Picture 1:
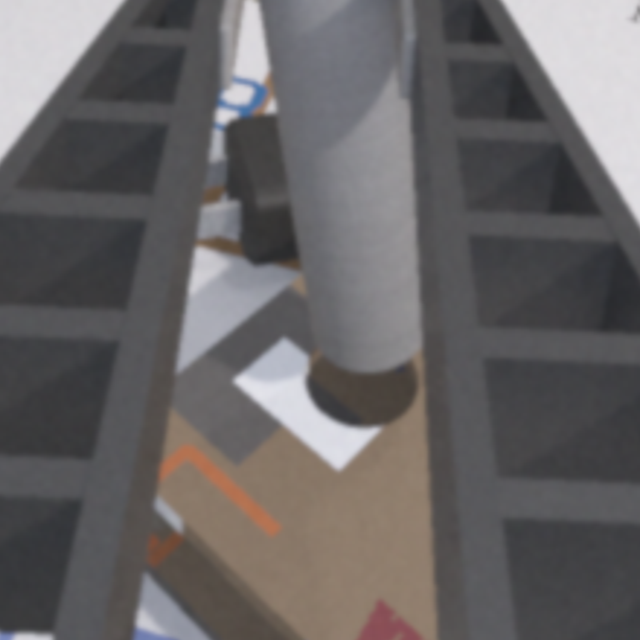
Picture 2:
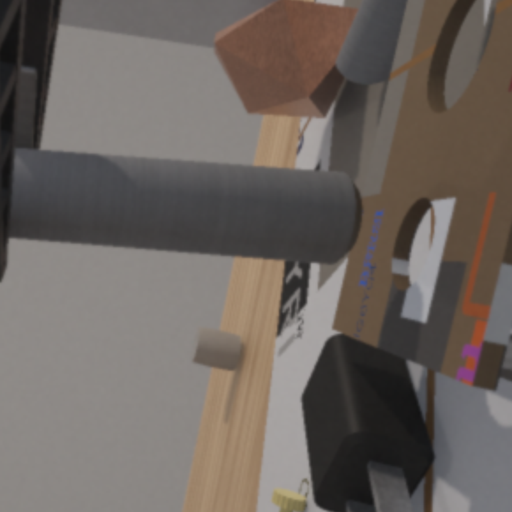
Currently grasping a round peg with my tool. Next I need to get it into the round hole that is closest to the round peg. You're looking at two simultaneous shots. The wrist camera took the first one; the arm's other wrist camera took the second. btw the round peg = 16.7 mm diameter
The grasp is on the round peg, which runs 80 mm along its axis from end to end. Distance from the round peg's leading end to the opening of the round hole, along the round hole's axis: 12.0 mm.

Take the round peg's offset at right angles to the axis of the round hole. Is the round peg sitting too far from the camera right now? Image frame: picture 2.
No
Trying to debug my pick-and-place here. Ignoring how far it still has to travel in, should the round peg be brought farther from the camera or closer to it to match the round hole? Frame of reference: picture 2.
Farther
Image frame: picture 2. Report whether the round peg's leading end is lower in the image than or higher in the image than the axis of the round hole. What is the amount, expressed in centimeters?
higher, 0.22 cm
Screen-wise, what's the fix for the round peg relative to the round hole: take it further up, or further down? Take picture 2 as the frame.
Take it further down on the screen.
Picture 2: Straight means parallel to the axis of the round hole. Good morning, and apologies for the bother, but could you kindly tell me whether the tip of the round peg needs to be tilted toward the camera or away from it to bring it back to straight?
Toward
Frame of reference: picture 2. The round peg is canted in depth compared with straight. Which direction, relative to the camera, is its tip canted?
Away from the camera
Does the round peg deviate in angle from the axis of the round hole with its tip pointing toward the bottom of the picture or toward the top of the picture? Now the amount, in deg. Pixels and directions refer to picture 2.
up, 6 deg
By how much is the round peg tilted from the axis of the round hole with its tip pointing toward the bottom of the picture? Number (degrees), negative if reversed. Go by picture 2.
-6
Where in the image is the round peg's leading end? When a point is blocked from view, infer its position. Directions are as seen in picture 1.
(372, 332)
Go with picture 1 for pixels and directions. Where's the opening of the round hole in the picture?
(361, 377)
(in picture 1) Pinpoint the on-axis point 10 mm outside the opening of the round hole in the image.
(365, 329)
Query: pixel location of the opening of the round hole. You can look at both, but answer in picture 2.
(412, 243)
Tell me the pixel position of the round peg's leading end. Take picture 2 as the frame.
(346, 219)
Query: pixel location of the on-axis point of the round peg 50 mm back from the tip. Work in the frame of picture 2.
(69, 197)
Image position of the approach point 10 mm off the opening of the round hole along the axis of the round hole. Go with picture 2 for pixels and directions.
(353, 233)
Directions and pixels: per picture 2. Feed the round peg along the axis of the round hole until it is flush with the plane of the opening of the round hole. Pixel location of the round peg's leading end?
(417, 232)
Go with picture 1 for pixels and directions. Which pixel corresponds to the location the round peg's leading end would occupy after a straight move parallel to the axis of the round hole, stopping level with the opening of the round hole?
(367, 390)
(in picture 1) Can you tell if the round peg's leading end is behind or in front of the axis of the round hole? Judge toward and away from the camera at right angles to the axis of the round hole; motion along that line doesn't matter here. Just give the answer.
in front
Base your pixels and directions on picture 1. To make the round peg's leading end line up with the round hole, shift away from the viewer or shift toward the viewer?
away
